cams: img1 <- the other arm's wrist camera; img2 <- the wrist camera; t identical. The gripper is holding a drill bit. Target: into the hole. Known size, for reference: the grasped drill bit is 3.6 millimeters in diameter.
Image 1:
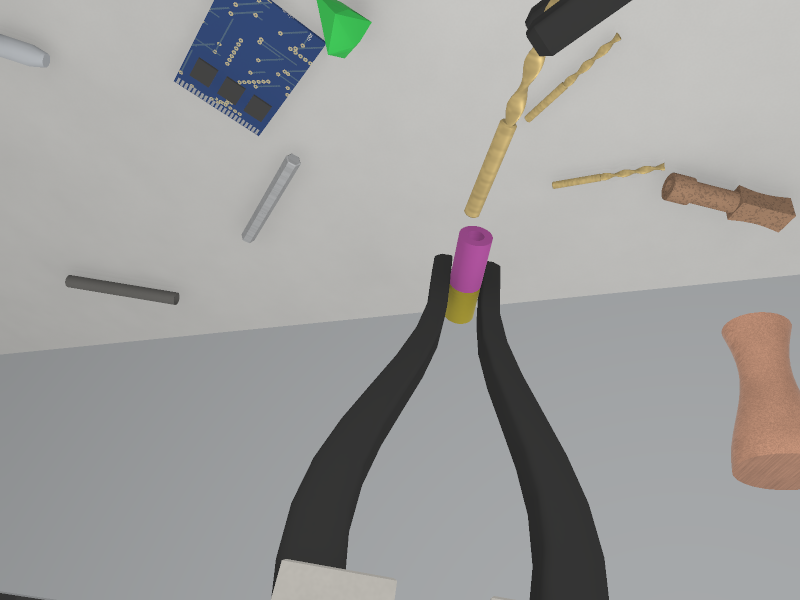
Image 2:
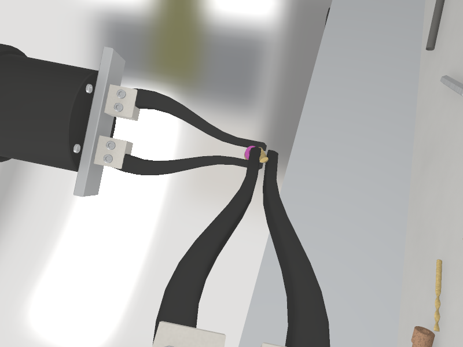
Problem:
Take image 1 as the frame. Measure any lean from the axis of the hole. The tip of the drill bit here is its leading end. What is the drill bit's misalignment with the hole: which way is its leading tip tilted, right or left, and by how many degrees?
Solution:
Left, 9 degrees

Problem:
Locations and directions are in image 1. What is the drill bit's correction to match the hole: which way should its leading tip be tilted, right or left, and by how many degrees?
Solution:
Right, 9 degrees

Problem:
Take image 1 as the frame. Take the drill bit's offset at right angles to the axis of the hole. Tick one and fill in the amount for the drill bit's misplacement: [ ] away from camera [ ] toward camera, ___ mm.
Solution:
Away from camera, 3.4 mm

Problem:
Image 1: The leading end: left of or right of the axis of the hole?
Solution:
Left
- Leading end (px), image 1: (471, 214)
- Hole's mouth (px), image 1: (476, 235)
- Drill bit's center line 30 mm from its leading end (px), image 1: (522, 89)
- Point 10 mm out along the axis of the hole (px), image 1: (484, 197)
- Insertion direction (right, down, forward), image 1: [-0.10, 0.74, 0.67]
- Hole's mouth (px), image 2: (252, 152)
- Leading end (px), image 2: (259, 150)
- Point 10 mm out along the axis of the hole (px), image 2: (253, 151)
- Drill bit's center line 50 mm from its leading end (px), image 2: (263, 159)
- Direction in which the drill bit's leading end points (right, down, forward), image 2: [0.05, -0.14, 0.99]
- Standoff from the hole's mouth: 3.2 mm
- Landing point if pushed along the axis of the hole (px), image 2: (259, 150)
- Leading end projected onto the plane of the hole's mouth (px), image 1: (468, 225)
